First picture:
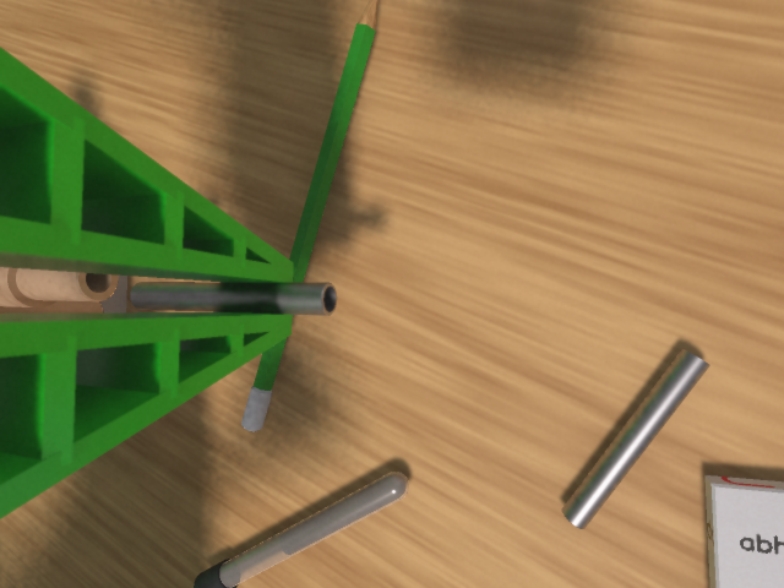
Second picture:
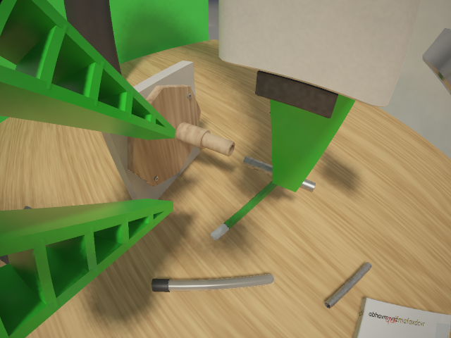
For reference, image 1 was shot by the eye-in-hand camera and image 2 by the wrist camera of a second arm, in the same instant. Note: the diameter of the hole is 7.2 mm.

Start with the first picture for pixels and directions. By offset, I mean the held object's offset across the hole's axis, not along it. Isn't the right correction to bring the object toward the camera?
Yes
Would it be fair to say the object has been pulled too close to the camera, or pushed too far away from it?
pushed
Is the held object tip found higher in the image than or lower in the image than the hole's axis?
Lower
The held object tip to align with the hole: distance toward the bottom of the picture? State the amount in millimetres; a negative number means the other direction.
-4.1
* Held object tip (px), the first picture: (142, 295)
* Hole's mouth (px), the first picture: (98, 278)
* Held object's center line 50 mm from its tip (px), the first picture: (319, 299)
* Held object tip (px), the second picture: (244, 160)
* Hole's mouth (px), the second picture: (231, 149)
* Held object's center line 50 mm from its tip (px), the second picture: (310, 186)
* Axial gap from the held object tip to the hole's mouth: 12.9 mm
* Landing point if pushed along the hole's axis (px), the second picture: (228, 154)
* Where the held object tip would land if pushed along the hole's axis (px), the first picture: (104, 295)
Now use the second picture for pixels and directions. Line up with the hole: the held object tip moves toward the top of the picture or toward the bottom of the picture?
Up
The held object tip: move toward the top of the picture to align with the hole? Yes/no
Yes
